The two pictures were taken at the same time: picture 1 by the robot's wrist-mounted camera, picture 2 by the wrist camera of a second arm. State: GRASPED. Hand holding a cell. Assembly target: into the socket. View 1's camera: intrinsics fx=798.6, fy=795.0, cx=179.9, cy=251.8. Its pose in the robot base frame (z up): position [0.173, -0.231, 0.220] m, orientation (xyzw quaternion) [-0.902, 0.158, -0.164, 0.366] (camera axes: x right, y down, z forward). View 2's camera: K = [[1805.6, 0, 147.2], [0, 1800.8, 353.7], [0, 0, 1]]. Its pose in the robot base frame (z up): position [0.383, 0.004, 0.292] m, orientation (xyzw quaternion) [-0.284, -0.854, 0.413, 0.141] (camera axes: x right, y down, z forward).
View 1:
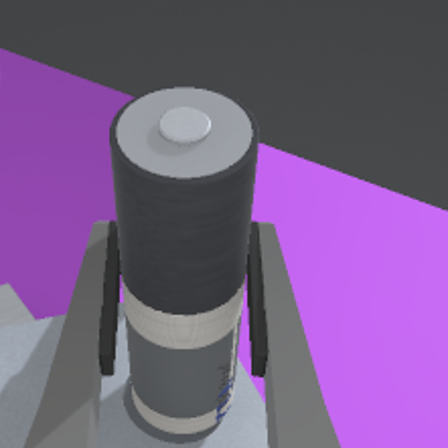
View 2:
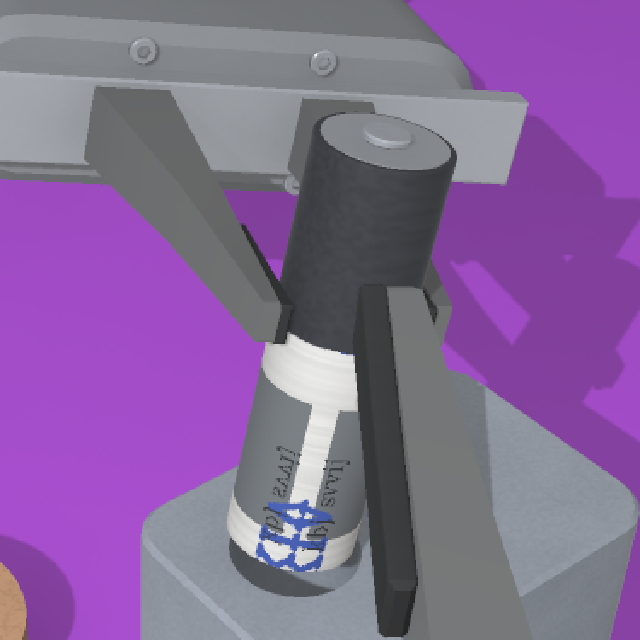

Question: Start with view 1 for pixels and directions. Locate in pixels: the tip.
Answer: (182, 388)
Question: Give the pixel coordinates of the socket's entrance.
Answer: (174, 398)
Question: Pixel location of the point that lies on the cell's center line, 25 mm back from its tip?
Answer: (183, 318)
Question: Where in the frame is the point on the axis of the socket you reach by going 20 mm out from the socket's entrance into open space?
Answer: (192, 337)
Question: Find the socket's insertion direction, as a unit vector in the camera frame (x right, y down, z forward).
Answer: [-0.18, 0.71, 0.68]
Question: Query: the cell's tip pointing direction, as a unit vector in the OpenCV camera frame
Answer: [0.00, 0.65, 0.76]
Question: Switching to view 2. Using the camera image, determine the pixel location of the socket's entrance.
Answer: (295, 549)
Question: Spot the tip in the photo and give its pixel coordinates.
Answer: (289, 533)
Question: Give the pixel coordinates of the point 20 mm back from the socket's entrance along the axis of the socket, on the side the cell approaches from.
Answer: (302, 457)
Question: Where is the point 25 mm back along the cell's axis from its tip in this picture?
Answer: (321, 404)
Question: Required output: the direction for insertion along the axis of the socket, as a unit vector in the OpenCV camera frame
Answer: [-0.01, 0.79, 0.62]
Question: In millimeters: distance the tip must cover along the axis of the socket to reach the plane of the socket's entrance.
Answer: 3.7 mm
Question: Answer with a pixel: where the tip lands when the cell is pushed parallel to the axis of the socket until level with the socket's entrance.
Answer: (288, 550)
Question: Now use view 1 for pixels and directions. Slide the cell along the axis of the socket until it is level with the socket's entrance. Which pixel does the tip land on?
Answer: (179, 399)
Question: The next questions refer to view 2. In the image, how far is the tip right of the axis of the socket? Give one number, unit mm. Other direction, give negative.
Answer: -1.0
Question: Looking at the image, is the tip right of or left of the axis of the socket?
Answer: Left
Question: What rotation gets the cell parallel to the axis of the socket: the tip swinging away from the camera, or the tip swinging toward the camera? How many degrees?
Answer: 9° away
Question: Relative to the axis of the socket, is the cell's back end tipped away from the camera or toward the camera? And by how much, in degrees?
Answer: 9° away
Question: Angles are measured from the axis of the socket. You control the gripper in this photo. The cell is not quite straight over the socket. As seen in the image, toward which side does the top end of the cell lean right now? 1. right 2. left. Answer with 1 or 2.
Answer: 1
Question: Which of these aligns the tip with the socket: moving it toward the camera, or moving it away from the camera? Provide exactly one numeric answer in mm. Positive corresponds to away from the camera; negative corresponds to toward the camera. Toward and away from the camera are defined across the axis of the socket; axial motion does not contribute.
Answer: 0.4
